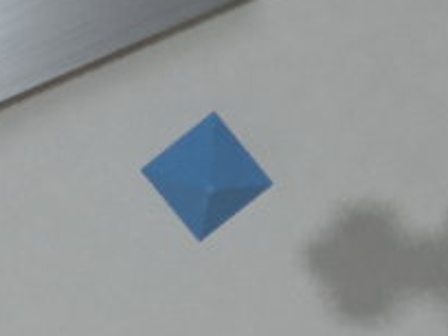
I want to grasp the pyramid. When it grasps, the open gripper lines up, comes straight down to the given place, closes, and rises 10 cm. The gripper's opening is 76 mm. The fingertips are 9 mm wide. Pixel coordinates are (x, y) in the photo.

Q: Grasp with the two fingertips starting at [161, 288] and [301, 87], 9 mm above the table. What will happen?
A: It slips out of the fingers as they lift.
